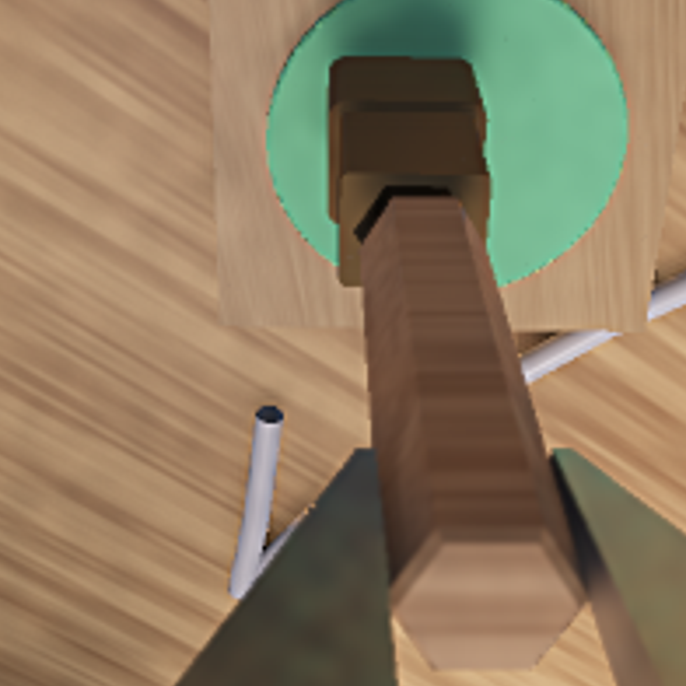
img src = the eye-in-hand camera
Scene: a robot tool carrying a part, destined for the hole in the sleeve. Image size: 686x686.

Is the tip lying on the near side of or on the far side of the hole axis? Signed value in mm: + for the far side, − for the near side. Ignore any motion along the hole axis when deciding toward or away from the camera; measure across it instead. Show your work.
Tip at (422, 245), hole at (413, 232)
Gap along the axis ≈ 9.7 mm
Pushed straight in, it lands at (418, 213)
Its miss has a component of 18.7 px to the near side
Scale that way ≈ 5.66 px/mm
Offset = 18.7 / 5.66 = 3.3 mm
=> -3.3
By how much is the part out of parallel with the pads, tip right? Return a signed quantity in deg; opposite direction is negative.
0
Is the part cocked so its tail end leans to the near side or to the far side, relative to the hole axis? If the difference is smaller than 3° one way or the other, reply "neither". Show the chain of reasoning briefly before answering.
If it were straight, the part would be seen about 31° from end-on
It's seen about 27° from end-on
Its tail end leans 31 - 27 = 4° to the near side, so its tip points to the far side
=> Near side
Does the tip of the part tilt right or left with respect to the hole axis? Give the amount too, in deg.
1° left
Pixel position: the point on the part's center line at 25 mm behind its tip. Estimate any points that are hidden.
(438, 334)
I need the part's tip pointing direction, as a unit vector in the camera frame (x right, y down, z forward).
[0.00, -0.37, 0.93]
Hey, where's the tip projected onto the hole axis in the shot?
(417, 266)
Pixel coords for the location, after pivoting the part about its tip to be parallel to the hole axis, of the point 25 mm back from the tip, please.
(436, 348)
